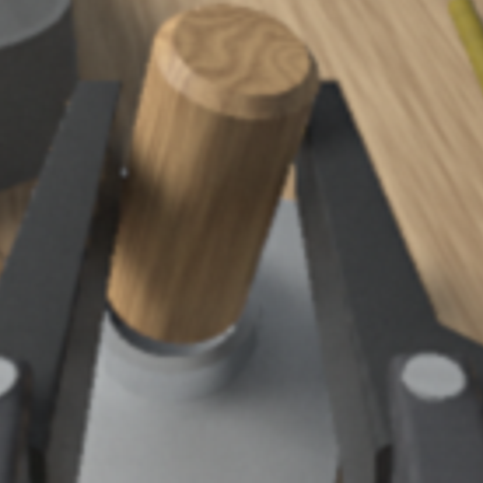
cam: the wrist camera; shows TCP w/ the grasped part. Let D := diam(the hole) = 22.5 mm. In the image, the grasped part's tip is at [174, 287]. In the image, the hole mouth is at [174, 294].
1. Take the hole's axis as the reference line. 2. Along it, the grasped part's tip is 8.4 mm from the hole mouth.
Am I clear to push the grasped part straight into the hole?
Not yet. Tilt the grasped part's upper end 12° left, pivoting on its leading end. Move the grasped part 5.3 mm away from the camera. Then guide it straight in.
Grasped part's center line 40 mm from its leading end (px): [229, 86]
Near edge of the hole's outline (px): [176, 357]
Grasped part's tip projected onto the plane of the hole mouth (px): [175, 323]
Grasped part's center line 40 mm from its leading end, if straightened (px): [167, 83]
